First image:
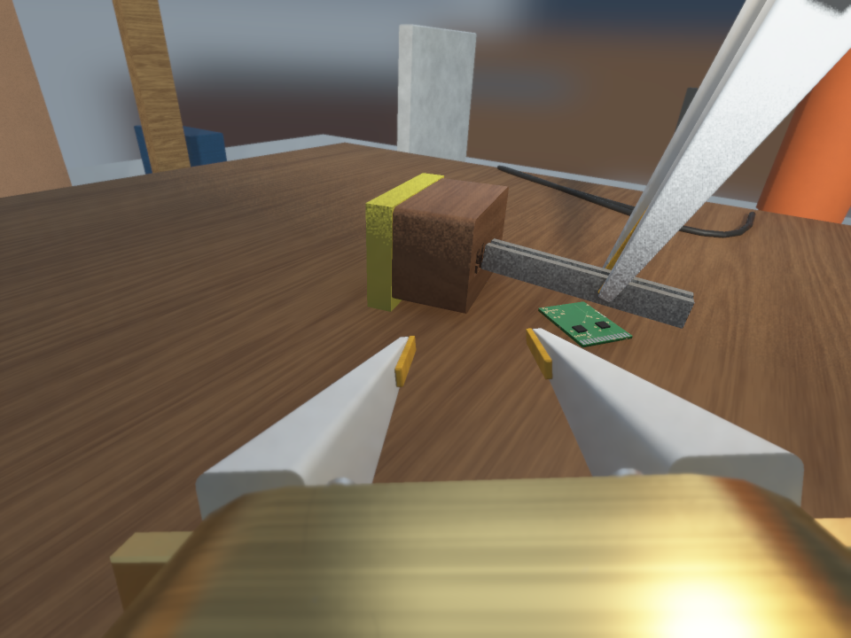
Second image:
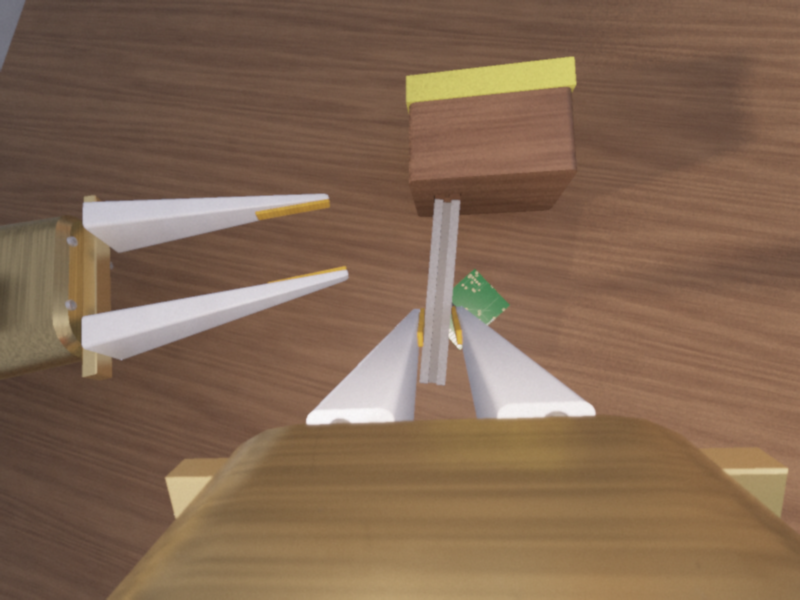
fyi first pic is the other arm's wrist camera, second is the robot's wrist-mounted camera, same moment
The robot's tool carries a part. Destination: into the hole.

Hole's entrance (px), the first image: (479, 260)
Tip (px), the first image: (487, 253)
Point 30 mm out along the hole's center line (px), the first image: (539, 270)
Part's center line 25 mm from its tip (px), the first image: (536, 267)
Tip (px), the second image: (447, 203)
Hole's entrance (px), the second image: (447, 200)
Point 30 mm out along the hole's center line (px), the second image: (448, 255)
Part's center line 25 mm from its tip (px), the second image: (443, 251)
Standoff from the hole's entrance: 3.6 mm
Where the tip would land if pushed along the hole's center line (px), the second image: (447, 196)
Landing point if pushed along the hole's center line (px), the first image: (479, 252)
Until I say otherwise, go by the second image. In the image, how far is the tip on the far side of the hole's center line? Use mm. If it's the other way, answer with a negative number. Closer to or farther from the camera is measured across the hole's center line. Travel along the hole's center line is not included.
-4.1
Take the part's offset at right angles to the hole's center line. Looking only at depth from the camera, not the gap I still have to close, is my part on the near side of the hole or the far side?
It's on the near side.
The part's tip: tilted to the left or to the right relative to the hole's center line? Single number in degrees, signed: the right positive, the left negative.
6
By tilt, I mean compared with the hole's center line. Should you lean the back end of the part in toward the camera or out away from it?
toward
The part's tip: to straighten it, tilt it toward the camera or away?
Away, by 4°.
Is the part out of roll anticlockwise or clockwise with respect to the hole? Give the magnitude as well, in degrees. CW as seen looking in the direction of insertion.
2° clockwise
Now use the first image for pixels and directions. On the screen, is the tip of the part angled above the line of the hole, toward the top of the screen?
Yes
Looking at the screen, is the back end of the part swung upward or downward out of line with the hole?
downward
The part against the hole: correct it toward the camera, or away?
away
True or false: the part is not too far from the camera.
True
